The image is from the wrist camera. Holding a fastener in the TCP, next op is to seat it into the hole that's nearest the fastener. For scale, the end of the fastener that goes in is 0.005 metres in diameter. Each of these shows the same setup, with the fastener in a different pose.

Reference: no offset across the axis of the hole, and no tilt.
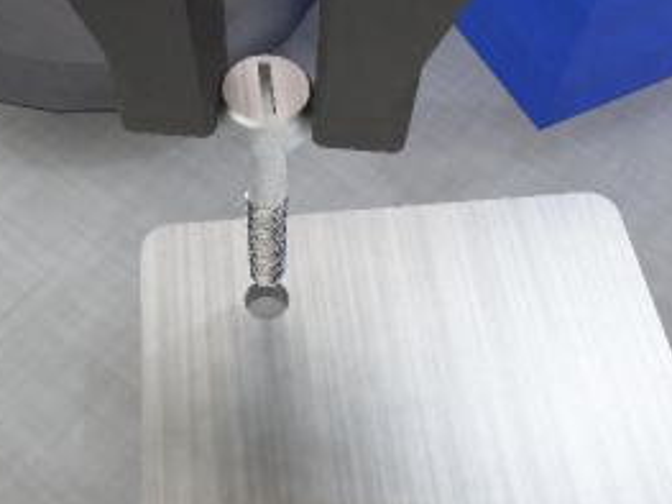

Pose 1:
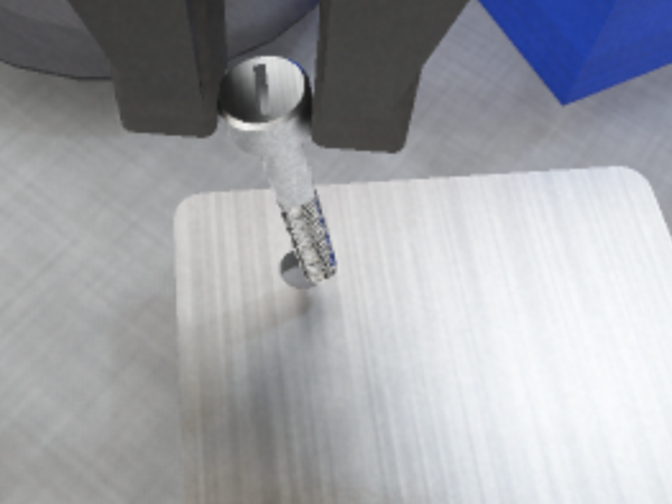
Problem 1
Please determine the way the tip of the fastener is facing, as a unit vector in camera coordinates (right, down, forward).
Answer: [0.14, 0.54, 0.83]

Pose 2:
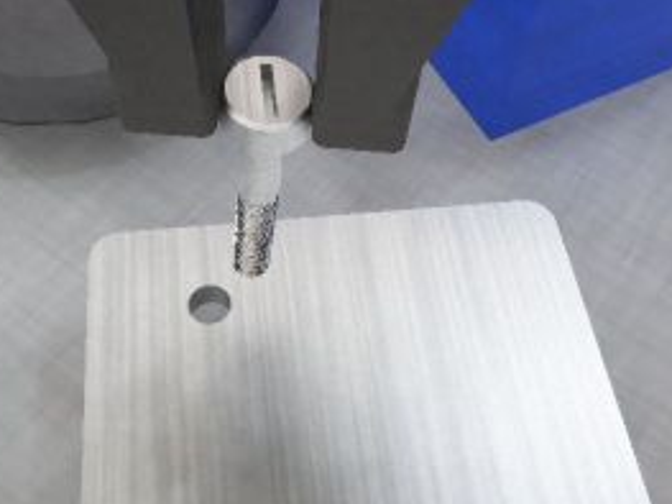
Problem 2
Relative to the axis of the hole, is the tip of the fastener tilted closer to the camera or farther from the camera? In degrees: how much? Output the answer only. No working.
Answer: farther, 3.1°
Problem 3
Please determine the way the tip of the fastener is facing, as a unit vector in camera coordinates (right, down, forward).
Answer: [-0.13, 0.53, 0.84]

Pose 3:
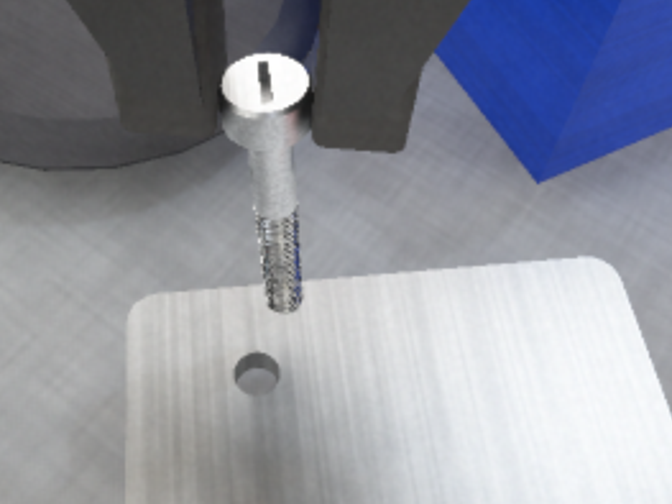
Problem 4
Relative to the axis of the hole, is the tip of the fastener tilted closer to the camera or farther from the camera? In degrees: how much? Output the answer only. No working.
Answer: closer, 6.9°
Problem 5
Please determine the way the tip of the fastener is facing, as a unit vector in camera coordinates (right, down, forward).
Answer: [0.01, 0.67, 0.75]

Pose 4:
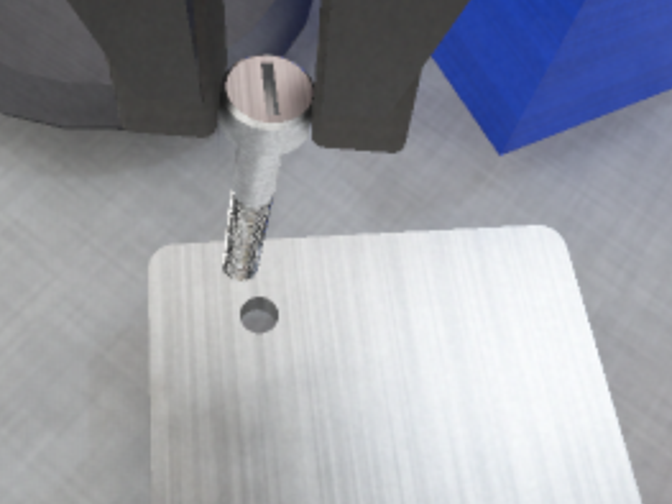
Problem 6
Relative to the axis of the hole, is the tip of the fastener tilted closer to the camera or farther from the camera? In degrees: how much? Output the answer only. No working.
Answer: closer, 2.3°
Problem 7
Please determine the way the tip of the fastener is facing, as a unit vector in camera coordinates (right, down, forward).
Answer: [-0.17, 0.54, 0.83]
